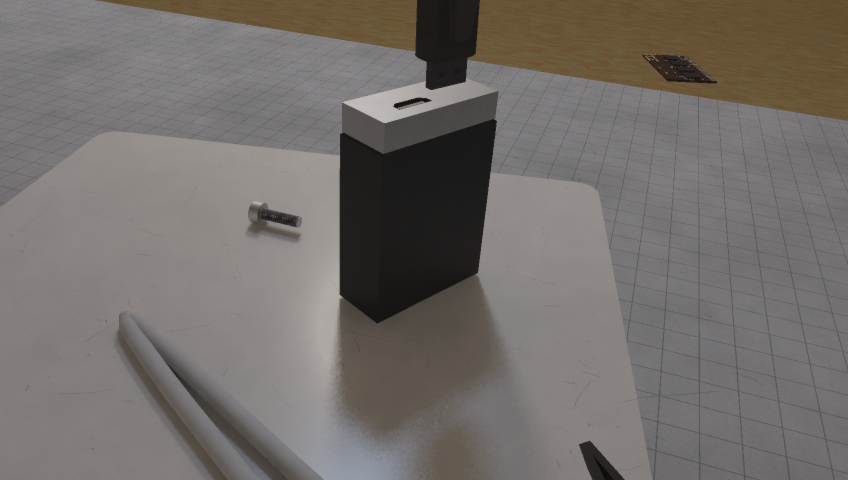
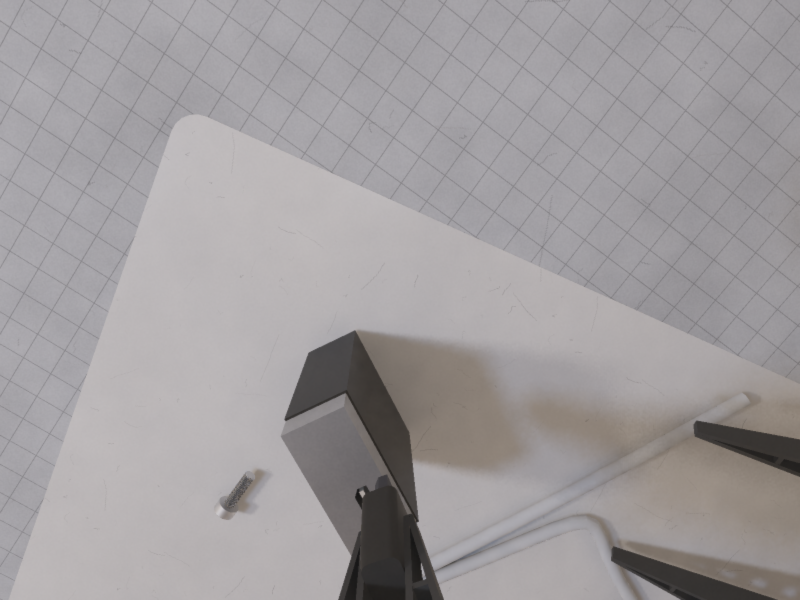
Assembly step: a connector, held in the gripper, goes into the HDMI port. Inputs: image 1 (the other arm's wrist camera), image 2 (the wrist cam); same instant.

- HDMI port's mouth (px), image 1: [411, 102]
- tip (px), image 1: [444, 84]
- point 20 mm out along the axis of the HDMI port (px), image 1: [414, 40]
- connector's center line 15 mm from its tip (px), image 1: [446, 36]
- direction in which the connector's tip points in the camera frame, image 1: [-0.03, 0.85, 0.53]
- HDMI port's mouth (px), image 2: [369, 507]
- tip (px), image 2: [388, 496]
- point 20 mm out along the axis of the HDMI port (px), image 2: [368, 550]
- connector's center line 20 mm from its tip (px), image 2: [389, 541]
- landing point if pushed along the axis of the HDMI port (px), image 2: [388, 481]
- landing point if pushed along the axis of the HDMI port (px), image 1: [442, 108]

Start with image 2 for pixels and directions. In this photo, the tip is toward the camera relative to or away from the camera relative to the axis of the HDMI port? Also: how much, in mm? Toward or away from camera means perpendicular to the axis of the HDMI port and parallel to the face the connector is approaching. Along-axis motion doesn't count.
toward, 8.7 mm

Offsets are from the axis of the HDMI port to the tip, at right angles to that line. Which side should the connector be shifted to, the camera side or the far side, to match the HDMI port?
The far side, 8.7 mm.

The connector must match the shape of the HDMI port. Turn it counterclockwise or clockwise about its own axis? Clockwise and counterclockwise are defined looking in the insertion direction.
counterclockwise

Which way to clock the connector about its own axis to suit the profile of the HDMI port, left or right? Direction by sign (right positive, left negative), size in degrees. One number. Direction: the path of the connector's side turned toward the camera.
-5

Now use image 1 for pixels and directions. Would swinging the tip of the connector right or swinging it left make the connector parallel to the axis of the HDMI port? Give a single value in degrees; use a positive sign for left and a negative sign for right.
1

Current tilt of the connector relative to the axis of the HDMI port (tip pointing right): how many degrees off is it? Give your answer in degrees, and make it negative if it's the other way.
1
